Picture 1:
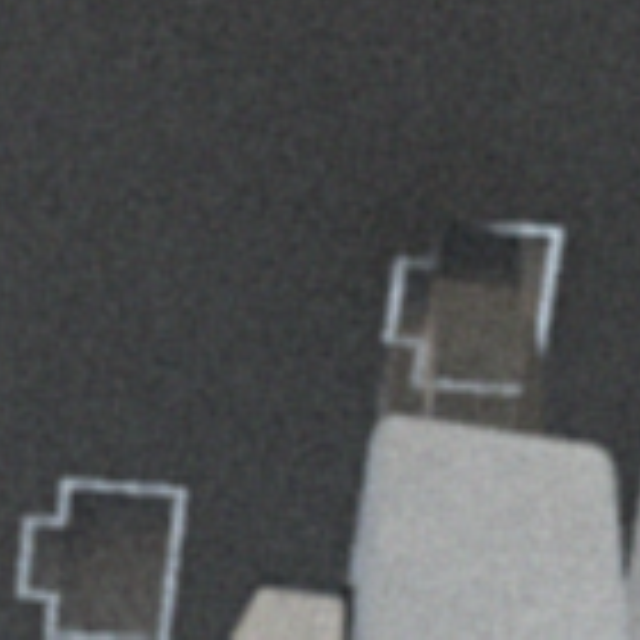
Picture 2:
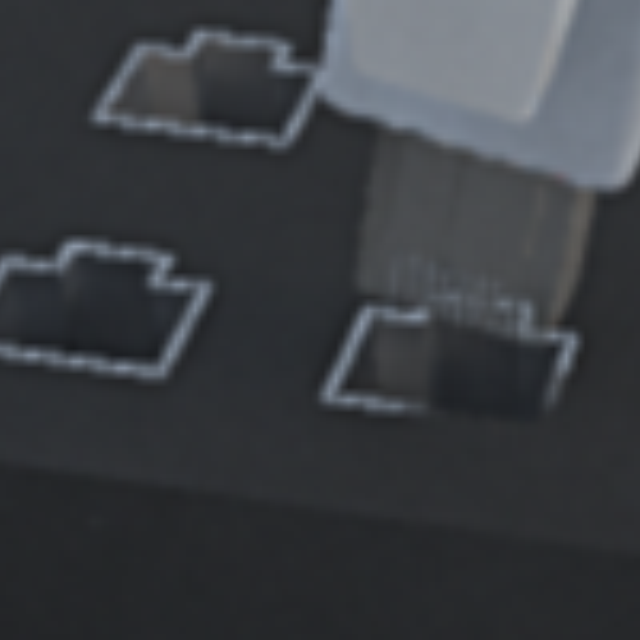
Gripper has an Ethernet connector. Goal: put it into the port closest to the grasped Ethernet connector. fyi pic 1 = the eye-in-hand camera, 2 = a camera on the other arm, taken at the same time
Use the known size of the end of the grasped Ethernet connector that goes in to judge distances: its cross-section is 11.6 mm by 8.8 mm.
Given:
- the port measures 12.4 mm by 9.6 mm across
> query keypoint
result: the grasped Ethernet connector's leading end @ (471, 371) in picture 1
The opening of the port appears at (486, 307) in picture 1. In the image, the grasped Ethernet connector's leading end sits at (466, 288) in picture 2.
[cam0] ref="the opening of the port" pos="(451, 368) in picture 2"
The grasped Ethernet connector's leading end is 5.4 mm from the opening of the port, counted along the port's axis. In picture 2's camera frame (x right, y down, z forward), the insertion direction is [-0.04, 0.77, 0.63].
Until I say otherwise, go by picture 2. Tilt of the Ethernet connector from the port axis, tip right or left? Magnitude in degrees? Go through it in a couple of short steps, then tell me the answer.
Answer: Tip at (466, 288)
10 mm back along its center line: (490, 157)
If it were straight, that would be at (454, 156)
The difference has a component of 35.8 px right
At about 17.78 px/mm, that's 35.8 / 17.78 = 2.0 mm
Its rear end leans asin(2.0 / 10) = 12° that way, so its tip points left
=> 12° left
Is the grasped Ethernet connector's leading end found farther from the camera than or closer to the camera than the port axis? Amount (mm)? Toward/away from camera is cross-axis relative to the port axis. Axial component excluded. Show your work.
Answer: Picture 2: tip at (466, 288), port at (451, 368)
Picture 1: tip at (471, 371), port at (486, 307)
Let g be the gap along the axis, d the offset away from picture 2's camera, and s the offset to the right in picture 2
s ≈ 1.3 mm
In picture 2 it looks 4.6 mm out along the axis: 0.74 g + 0.67 d = 4.6
In picture 1 it looks -1.1 mm across the axis (right is positive): -0.98 d - 0.18 s = -1.1
Solving: g = 5.4 mm, d = 0.9 mm
=> 0.9 mm farther
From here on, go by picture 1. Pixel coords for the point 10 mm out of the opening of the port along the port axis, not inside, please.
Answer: (493, 456)
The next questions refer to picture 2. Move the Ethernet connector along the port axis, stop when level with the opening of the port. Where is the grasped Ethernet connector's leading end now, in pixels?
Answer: (472, 355)
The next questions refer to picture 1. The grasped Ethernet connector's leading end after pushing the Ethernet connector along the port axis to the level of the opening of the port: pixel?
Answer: (468, 294)
